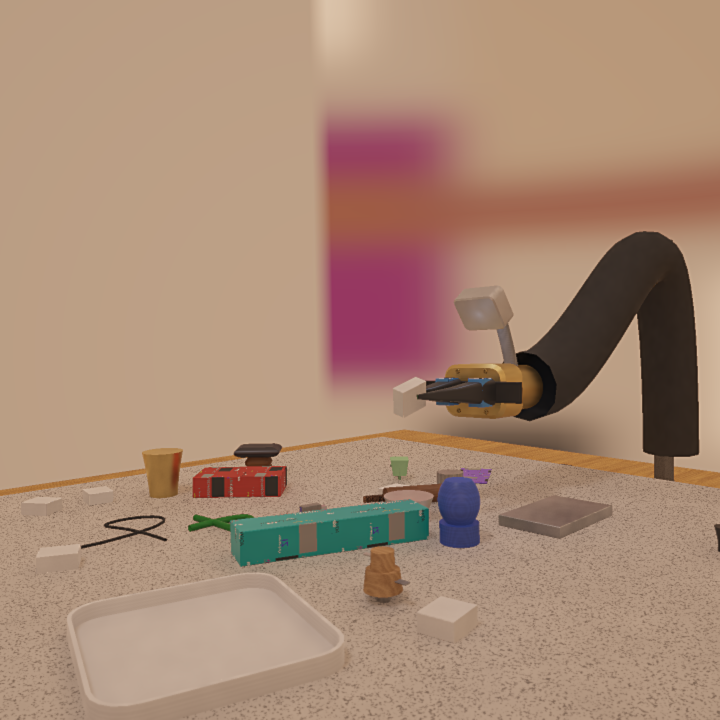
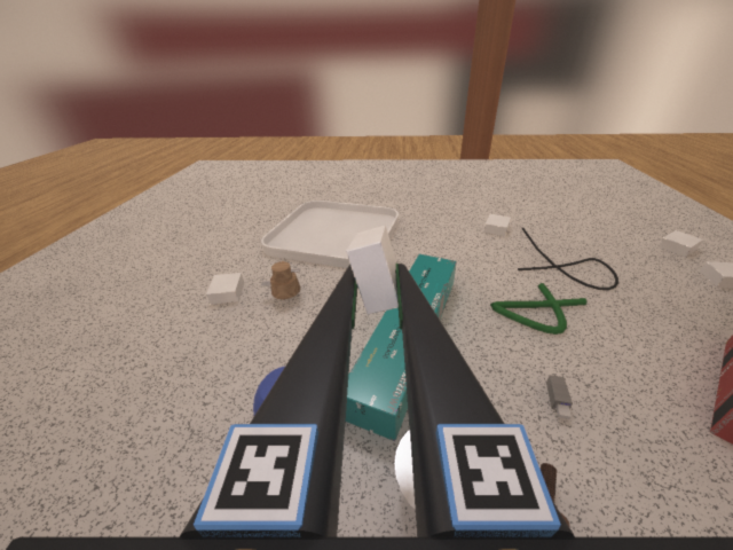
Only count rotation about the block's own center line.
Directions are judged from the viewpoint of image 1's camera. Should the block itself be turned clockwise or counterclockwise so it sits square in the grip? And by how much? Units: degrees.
Counterclockwise, 17 deg
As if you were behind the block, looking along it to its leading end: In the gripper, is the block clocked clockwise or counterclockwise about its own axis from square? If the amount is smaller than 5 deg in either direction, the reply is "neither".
Counterclockwise
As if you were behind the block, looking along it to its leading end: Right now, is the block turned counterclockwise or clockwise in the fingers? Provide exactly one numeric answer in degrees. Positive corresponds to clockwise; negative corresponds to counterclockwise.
-17
